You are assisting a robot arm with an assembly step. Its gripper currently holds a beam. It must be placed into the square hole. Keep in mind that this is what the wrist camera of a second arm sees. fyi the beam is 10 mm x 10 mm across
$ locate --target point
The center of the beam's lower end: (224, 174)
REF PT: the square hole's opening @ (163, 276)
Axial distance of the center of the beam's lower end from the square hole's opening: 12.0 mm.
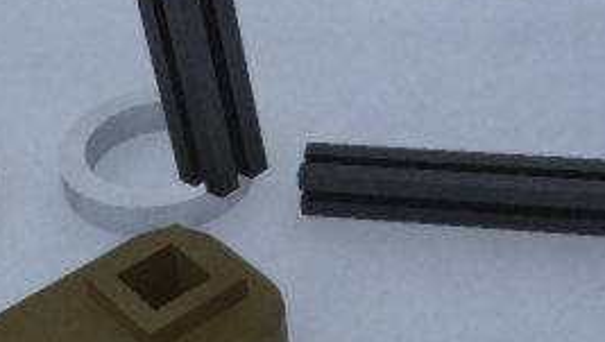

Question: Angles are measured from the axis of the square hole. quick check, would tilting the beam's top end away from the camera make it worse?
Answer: yes
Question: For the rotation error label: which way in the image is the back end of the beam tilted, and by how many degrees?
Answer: Left, 4°
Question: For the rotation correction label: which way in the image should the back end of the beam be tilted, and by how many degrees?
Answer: Right, 4°
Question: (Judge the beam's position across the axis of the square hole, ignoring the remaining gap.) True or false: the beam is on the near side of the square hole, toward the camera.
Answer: False
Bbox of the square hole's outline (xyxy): [114, 242, 213, 311]
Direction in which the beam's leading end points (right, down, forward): [0.20, 0.85, 0.49]
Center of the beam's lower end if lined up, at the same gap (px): (153, 217)
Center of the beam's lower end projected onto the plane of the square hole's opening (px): (232, 232)
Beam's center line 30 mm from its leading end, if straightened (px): (201, 14)
